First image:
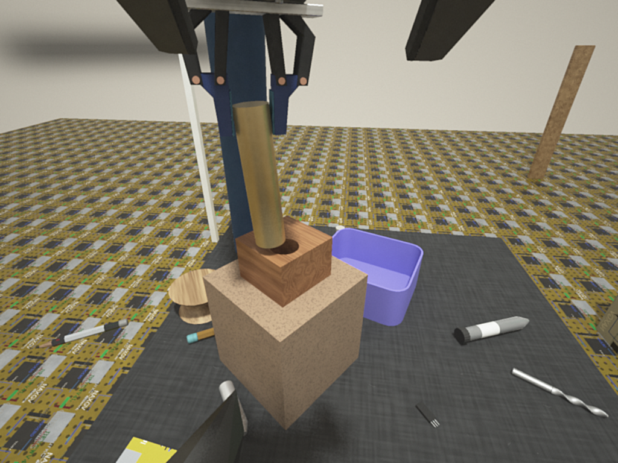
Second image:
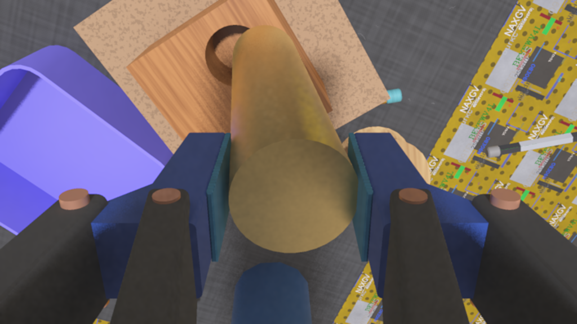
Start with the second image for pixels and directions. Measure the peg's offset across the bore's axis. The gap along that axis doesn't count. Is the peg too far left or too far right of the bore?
right
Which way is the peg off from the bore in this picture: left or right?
right
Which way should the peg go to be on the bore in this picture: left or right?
left
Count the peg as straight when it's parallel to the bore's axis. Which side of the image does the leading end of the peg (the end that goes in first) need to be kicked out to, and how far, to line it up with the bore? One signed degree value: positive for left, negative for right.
-4°
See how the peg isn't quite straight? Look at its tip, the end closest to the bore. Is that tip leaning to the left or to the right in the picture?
Left
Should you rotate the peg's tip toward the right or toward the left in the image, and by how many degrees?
Toward the right, 4°
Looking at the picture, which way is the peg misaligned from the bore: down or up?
Up
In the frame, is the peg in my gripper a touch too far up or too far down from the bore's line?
up
